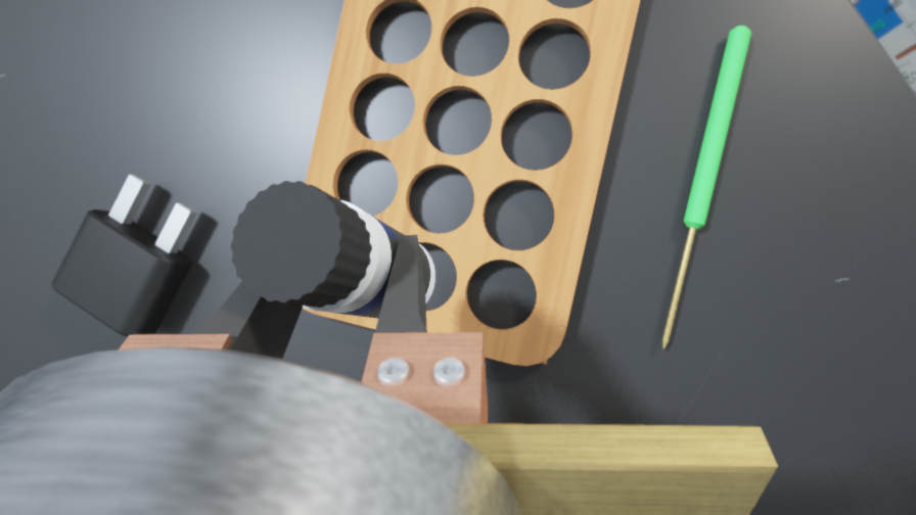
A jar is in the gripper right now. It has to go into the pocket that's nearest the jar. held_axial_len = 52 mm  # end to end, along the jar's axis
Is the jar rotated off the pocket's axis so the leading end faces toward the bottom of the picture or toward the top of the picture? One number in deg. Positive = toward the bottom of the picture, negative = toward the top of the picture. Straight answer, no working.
9

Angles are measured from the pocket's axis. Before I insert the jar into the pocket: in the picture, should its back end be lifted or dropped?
Dropped

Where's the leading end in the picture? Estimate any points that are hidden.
(397, 278)

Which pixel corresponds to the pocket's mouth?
(422, 276)

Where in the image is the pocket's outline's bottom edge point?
(422, 311)

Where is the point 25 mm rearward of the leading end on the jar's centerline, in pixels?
(356, 264)

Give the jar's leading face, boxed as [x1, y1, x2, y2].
[367, 246, 429, 312]

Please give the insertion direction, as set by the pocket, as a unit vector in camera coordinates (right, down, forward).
[0.16, 0.02, 0.99]

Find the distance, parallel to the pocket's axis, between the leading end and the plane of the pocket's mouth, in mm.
Hard to tell from nearly end-on: about 24 to 42 mm. A side view would help.

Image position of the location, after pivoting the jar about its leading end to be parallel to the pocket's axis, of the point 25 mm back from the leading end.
(365, 282)

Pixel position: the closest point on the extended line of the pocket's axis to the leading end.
(388, 280)

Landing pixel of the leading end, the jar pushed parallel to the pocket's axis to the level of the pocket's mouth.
(429, 275)
